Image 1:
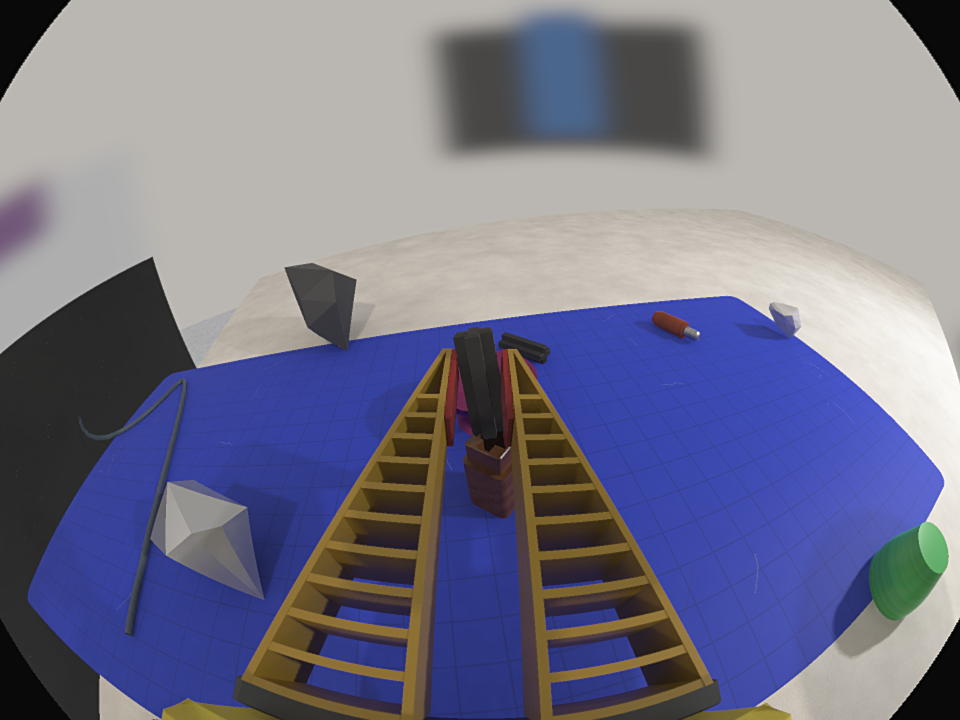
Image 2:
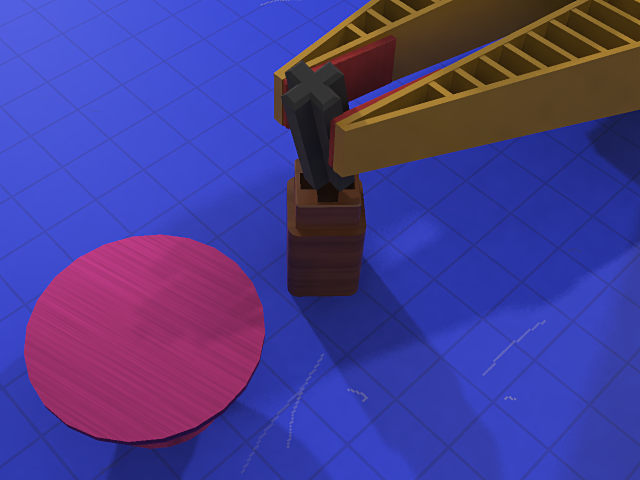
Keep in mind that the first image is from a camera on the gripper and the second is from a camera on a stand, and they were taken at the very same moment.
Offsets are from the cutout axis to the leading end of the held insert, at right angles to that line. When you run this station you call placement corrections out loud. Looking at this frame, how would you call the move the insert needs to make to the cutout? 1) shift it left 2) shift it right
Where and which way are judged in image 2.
1

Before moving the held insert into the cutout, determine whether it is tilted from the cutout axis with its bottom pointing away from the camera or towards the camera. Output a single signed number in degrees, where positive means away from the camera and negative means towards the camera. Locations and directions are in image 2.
14

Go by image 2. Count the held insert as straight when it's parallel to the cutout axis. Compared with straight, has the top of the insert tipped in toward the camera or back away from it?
It has tipped 14 degrees in toward the camera.

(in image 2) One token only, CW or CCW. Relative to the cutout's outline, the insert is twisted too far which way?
CCW

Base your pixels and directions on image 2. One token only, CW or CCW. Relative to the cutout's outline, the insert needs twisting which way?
CW

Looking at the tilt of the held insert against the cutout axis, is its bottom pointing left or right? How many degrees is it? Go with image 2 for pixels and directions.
8° right

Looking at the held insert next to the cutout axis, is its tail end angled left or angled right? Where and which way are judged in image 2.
Left
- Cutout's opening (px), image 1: [493, 437]
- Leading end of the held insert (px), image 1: [491, 431]
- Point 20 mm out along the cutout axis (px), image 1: [489, 397]
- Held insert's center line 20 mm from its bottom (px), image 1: [481, 382]
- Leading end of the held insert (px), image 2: [331, 170]
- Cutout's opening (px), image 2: [327, 181]
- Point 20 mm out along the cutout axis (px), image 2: [331, 126]
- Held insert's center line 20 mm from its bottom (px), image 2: [322, 129]
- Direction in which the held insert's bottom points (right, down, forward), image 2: [0.12, 0.40, 0.91]
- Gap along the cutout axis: 4.2 mm
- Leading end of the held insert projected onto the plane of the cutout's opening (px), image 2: [330, 181]
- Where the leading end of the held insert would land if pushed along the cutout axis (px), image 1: [491, 438]
